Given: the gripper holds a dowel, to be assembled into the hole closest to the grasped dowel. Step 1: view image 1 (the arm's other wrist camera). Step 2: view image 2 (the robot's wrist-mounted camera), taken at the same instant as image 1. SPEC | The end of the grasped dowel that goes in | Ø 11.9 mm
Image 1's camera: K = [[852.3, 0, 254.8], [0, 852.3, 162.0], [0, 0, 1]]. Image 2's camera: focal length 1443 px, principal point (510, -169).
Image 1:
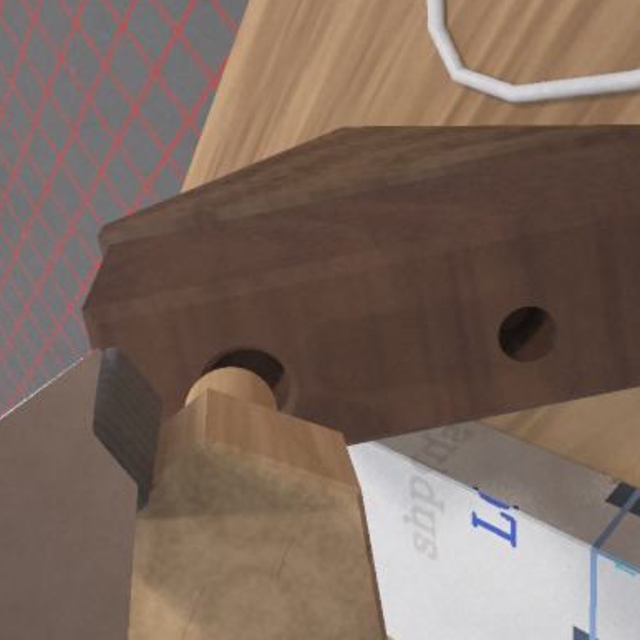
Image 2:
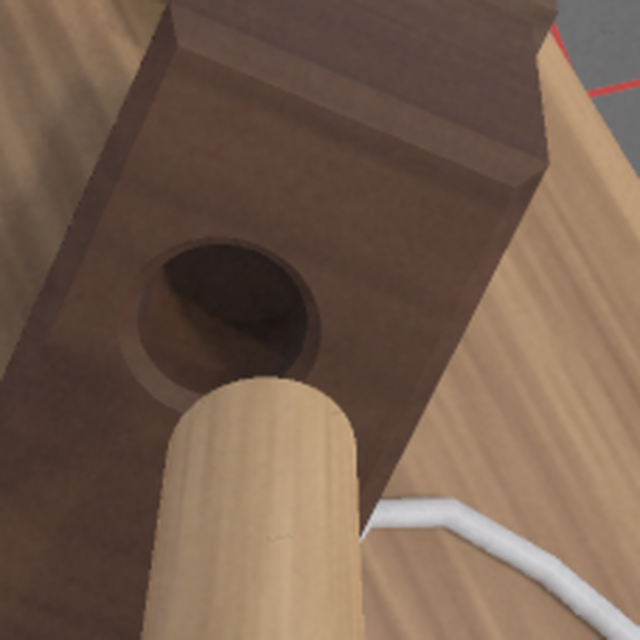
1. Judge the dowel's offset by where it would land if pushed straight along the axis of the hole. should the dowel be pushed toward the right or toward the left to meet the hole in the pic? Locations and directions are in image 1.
toward the right

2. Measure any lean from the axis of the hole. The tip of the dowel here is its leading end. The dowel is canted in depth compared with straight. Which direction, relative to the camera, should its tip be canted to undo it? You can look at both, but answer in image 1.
Toward the camera

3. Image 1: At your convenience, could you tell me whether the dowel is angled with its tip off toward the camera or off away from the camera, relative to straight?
Away

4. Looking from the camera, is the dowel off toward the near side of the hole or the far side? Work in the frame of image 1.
Near side
